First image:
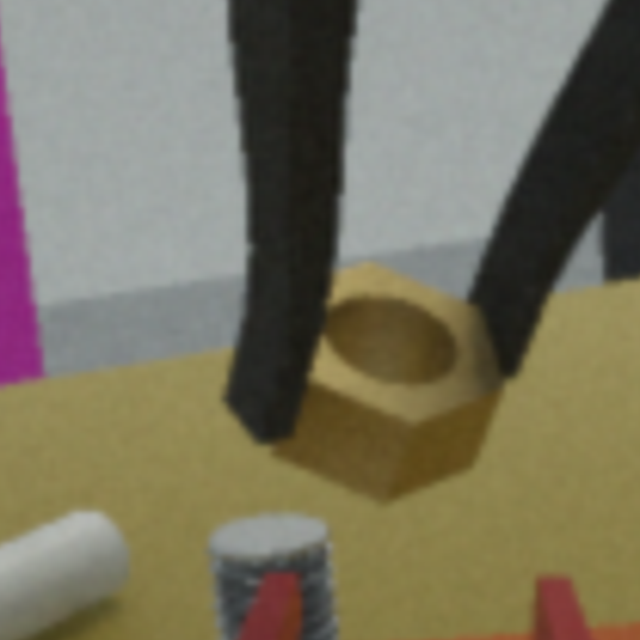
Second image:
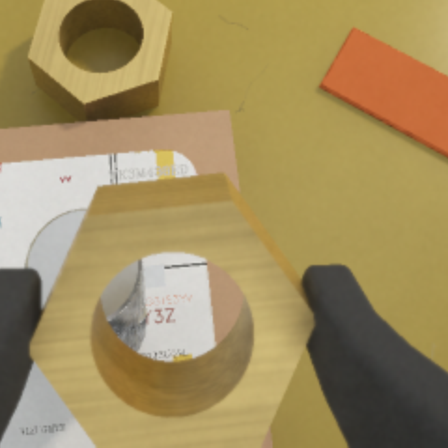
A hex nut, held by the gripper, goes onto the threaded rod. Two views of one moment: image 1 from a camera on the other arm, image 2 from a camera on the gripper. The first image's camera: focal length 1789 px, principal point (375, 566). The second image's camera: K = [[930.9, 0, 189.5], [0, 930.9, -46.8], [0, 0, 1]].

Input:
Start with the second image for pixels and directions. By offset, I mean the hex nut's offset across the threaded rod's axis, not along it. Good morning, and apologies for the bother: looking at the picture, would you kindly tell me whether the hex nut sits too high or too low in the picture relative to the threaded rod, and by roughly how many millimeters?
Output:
Too low, by 7 mm
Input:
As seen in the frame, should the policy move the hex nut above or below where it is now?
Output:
Above
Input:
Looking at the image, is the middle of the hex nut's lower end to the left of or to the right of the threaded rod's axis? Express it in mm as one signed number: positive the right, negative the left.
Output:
15
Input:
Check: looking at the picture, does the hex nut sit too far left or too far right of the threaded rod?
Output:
Too far right
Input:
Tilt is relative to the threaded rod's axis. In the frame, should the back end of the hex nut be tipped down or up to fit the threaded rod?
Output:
up
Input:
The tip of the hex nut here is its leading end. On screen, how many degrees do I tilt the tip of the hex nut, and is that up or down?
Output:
31°, down
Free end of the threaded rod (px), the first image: (269, 533)
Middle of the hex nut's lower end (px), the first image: (363, 421)
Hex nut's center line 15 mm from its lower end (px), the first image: (387, 348)
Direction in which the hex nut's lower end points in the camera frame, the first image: [-0.24, 0.67, 0.70]
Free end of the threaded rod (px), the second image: (83, 265)
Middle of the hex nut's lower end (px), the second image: (172, 288)
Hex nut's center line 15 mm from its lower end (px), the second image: (172, 328)
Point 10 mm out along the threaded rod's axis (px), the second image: (78, 250)
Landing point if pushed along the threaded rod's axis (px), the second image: (171, 311)
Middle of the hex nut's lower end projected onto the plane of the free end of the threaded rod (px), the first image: (370, 522)
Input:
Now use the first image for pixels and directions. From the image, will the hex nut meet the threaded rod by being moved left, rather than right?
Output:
Yes
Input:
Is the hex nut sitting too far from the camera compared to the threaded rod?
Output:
Yes
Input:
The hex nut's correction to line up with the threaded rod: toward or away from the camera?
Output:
Toward
